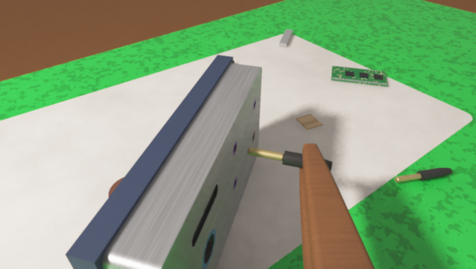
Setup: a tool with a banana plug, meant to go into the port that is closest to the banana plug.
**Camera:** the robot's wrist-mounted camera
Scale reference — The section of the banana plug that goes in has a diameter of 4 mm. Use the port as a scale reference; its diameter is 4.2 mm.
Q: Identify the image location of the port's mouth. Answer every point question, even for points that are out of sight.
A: (234, 148)
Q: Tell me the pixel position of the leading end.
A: (248, 150)
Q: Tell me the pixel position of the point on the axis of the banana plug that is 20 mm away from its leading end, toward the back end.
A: (287, 158)
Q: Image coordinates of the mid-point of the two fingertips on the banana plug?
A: (307, 157)
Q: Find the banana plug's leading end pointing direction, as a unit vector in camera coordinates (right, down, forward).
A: [-0.96, -0.17, 0.21]
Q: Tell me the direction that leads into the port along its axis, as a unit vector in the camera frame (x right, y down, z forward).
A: [-0.96, -0.17, 0.21]
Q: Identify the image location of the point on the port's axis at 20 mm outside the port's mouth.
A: (273, 155)
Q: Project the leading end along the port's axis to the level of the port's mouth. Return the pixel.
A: (235, 148)
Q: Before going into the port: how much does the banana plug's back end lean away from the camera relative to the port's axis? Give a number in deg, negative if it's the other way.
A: 0
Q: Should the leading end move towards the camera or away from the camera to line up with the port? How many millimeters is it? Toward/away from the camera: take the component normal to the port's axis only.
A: Unclear from this view: somewhere between 6.0 mm towards and 5.0 mm away. A closer look or another angle would help.
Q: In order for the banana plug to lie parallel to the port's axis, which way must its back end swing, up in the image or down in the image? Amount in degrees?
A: 0 deg
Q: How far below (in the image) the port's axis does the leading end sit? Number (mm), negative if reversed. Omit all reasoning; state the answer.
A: -0.1
